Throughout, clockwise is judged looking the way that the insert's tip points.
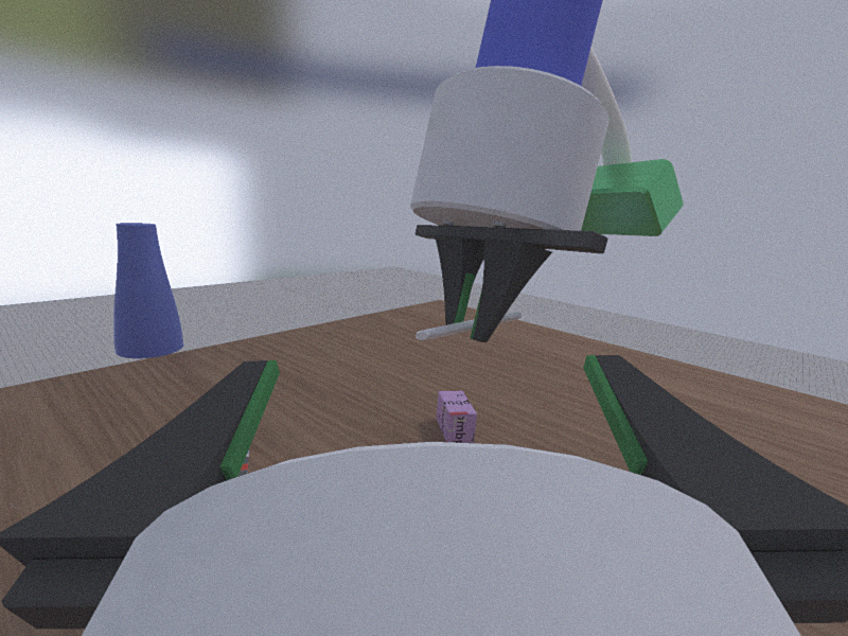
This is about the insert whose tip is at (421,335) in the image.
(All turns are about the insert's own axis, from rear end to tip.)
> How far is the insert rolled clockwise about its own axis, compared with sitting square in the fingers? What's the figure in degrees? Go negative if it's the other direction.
17

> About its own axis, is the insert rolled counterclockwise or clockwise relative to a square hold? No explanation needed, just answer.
Clockwise

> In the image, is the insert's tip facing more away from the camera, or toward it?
Toward
